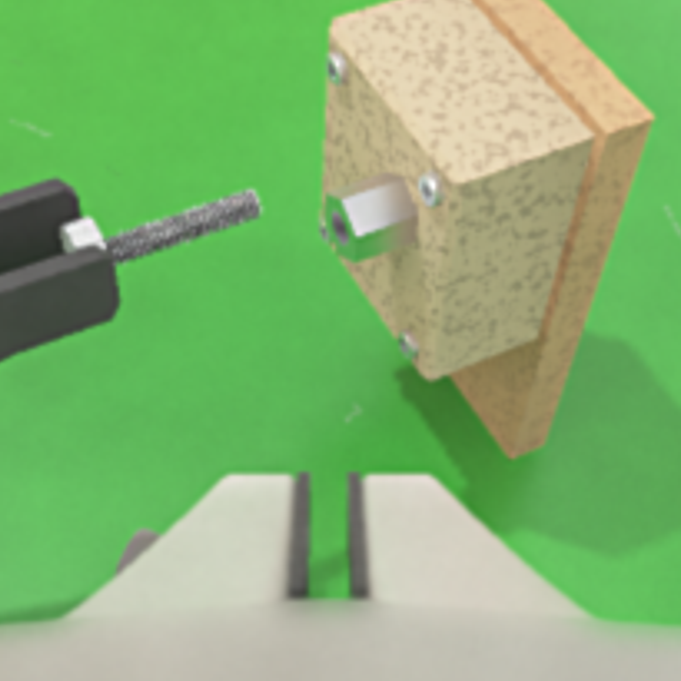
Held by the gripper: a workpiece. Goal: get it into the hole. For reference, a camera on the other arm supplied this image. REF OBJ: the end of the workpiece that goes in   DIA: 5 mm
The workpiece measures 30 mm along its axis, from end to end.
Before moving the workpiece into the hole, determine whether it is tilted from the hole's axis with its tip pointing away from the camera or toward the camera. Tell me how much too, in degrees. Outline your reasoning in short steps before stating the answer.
If it were straight, the workpiece would be seen about 72° from end-on
It's seen about 72° from end-on
Its tail end leans 72 - 72 = 0°
Answer: 0°
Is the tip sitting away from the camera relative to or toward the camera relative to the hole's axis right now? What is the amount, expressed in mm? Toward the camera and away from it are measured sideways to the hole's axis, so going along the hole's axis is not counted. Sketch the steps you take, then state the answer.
Tip at (255, 203), hole at (339, 228)
Gap along the axis ≈ 13.0 mm
Pushed straight in, it lands at (327, 178)
Its miss has a component of 3.8 px toward the camera
Scale that way ≈ 2.22 px/mm
Offset = 3.8 / 2.22 = 1.7 mm
Answer: 1.7 mm toward
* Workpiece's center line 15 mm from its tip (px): (168, 232)
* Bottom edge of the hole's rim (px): (345, 245)
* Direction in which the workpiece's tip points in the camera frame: [0.88, -0.37, 0.28]
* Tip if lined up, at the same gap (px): (268, 253)
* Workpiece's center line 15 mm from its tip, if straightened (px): (168, 232)
